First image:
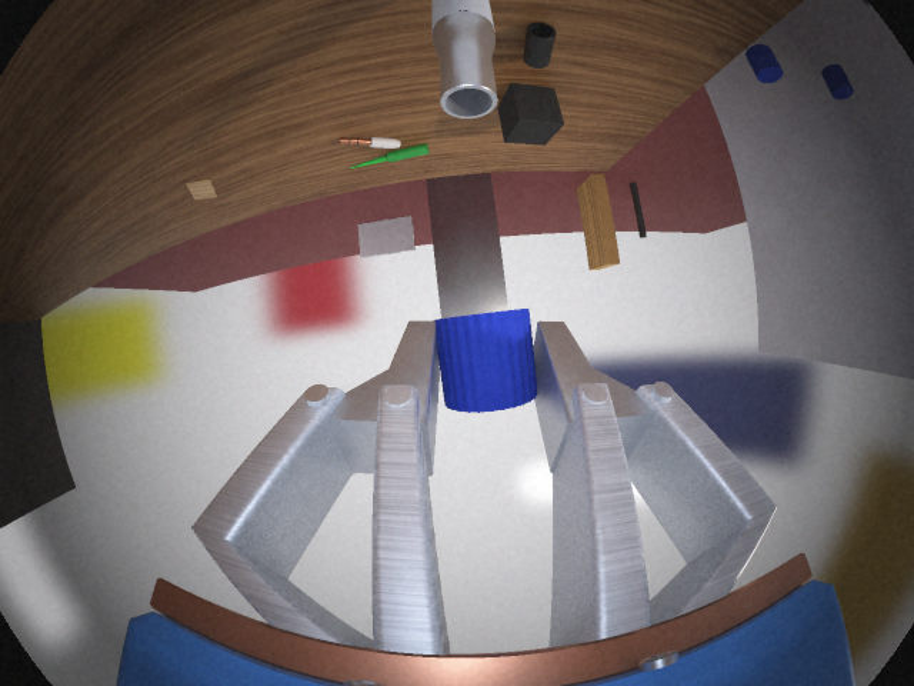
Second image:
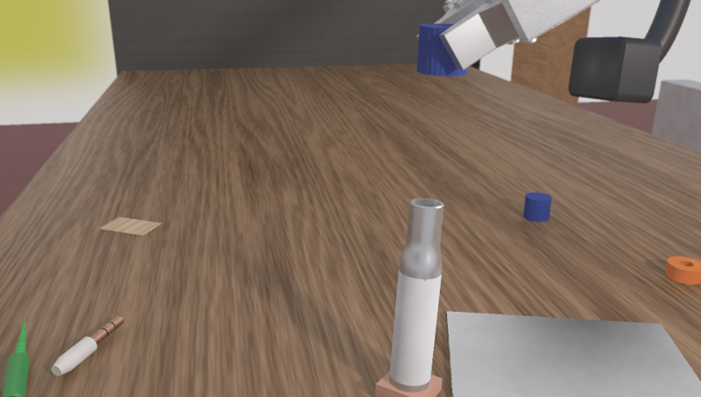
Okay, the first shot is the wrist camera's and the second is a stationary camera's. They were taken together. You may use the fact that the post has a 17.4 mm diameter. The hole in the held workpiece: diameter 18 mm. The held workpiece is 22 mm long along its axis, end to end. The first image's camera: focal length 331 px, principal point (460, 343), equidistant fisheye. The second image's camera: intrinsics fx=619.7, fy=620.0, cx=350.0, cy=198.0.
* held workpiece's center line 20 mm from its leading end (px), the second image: (444, 29)
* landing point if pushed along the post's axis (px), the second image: (428, 202)
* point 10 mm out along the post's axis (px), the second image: (428, 183)

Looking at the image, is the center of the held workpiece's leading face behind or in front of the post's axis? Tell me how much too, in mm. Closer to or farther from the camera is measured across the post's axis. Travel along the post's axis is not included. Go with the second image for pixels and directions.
behind, 0.4 mm

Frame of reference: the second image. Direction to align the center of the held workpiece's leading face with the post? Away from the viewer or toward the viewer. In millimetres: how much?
toward, 0.4 mm
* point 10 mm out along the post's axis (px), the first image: (470, 127)

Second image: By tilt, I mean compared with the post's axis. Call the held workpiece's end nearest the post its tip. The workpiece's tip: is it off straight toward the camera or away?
Away, by 6°.

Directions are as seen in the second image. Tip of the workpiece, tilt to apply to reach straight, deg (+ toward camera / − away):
6°
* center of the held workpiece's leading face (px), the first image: (481, 313)
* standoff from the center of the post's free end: 65.2 mm

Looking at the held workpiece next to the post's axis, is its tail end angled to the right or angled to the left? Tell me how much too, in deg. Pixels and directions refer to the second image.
left, 1 degree
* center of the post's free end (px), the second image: (426, 202)
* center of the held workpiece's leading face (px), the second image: (441, 72)
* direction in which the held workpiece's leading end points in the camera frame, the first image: [-0.12, -0.99, -0.08]
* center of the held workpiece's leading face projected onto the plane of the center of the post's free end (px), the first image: (469, 100)
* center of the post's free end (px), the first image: (468, 103)

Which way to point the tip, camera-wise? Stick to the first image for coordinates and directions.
Away from the camera.

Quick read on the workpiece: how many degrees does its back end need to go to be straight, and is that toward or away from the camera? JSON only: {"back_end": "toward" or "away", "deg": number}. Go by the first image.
{"back_end": "toward", "deg": 4}

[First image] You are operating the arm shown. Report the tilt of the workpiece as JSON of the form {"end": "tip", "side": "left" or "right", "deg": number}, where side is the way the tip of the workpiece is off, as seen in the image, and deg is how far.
{"end": "tip", "side": "left", "deg": 5}

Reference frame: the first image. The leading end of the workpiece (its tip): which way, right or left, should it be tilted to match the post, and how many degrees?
Right, 5°
